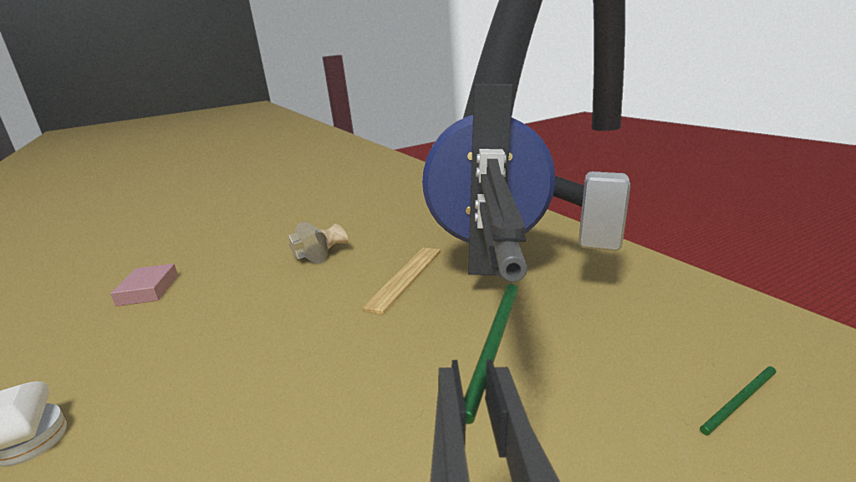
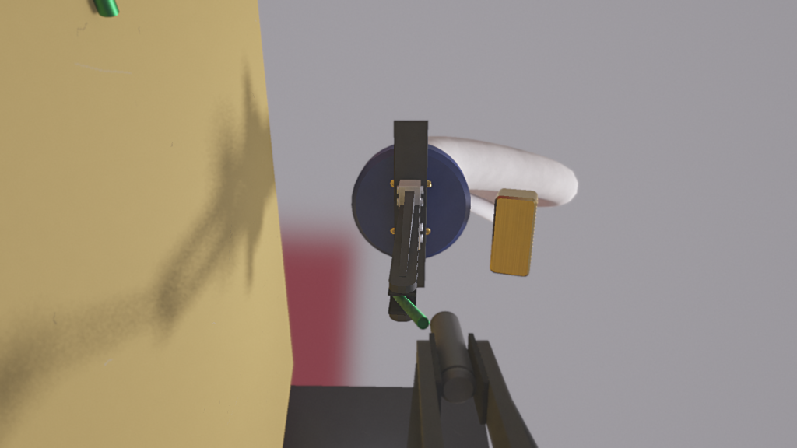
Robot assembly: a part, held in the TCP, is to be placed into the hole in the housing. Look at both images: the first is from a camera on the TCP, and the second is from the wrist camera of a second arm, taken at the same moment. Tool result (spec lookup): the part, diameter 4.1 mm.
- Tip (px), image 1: (512, 288)
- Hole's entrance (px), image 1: (513, 269)
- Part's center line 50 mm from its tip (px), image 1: (475, 391)
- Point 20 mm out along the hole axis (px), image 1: (520, 294)
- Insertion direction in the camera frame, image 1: [0.06, -0.31, 0.95]
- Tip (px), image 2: (423, 323)
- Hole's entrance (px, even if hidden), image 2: (444, 323)
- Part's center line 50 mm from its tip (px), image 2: (400, 298)
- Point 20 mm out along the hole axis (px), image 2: (438, 296)
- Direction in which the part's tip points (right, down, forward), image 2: [0.14, -0.01, -0.99]
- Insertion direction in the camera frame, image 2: [0.00, 0.26, -0.96]
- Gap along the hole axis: 0.7 mm
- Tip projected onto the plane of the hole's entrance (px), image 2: (423, 324)
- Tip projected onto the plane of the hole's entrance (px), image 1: (511, 287)

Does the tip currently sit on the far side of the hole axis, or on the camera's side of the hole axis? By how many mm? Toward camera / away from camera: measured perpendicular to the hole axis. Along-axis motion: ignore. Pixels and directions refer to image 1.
Far side, 6.2 mm

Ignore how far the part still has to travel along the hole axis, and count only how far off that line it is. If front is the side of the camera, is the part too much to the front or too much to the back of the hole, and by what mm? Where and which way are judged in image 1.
Too much to the back, 6.2 mm.

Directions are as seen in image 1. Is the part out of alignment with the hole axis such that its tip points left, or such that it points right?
Right

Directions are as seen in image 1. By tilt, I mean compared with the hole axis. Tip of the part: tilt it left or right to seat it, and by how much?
Left by 17°

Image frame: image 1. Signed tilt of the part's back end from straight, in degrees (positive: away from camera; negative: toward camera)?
+3°

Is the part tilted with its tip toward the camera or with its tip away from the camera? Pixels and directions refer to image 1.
It's tilted 3° with its tip toward the camera.

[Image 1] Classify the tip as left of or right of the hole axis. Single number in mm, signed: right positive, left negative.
-2.1

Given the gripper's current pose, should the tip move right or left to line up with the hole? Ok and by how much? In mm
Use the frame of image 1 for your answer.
Right, 2.1 mm
